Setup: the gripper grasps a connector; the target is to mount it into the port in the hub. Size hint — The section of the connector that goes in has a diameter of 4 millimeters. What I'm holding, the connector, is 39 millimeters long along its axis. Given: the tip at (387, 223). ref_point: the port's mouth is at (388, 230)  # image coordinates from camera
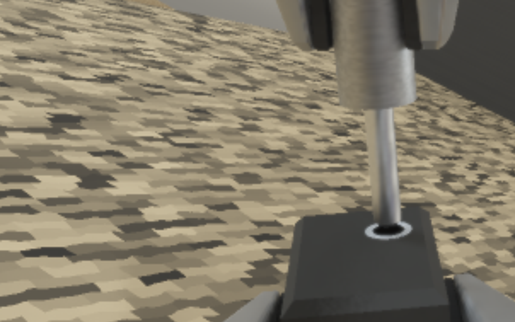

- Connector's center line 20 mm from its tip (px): (376, 85)
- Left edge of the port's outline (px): (372, 231)
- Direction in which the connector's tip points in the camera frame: [0.06, 0.94, 0.32]
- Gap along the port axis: 1 mm
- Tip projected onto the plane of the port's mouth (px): (388, 230)
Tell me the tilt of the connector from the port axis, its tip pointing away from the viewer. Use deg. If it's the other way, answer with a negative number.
0.0
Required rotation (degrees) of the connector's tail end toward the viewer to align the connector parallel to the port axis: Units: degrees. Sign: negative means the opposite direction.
0.0
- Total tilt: 0.0°
